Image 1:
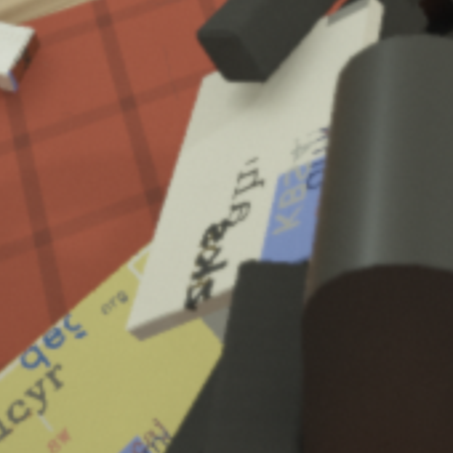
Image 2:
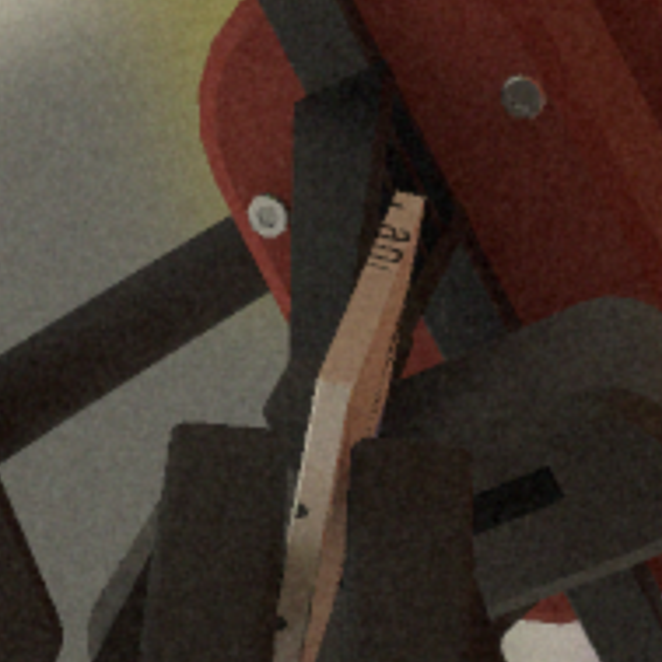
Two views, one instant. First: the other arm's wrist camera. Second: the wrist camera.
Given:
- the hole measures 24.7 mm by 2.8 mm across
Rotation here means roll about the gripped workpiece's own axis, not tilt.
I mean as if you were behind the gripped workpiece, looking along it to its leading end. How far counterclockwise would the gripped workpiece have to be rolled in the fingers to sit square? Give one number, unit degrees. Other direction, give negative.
6.8
